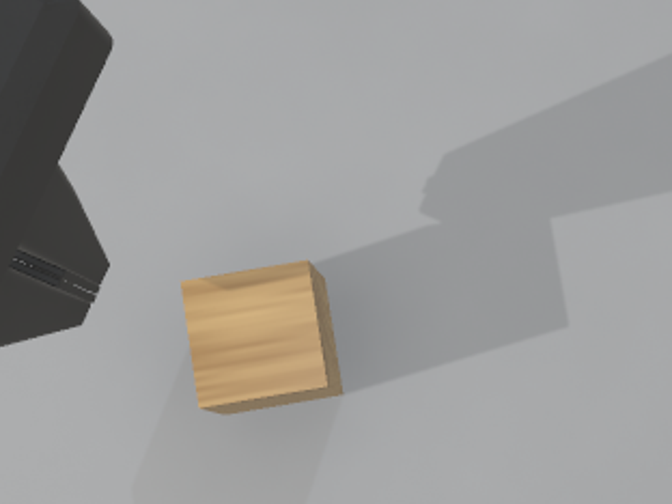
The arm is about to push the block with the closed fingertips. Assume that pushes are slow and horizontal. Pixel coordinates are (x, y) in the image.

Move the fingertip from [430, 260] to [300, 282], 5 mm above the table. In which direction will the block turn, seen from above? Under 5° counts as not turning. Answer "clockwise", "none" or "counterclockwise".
counterclockwise
